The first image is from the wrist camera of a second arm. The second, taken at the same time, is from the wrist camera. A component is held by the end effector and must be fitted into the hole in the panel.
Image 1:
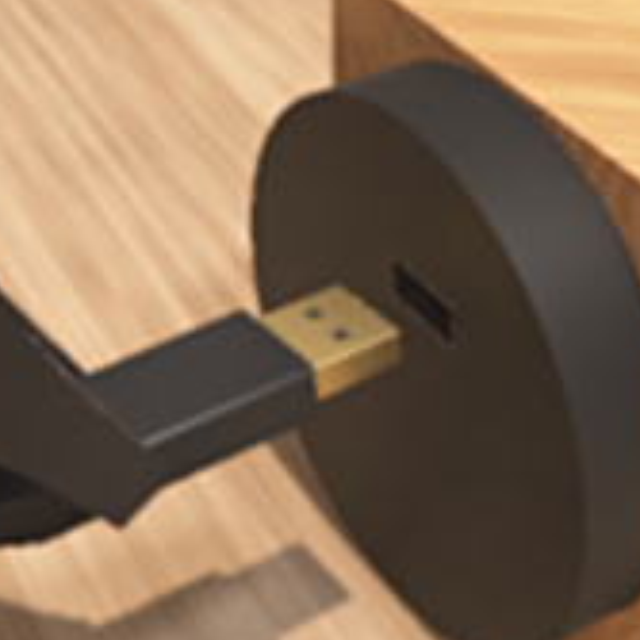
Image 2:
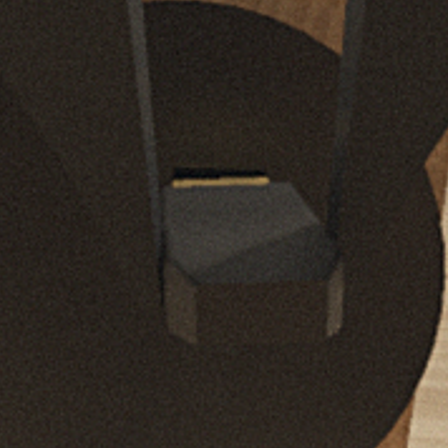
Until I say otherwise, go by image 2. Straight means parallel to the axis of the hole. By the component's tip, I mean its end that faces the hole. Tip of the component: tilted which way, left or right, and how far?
3° to the left
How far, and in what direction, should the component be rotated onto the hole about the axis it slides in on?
4 degrees clockwise
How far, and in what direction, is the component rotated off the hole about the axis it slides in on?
4 degrees counterclockwise
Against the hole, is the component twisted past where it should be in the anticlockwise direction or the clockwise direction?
anticlockwise
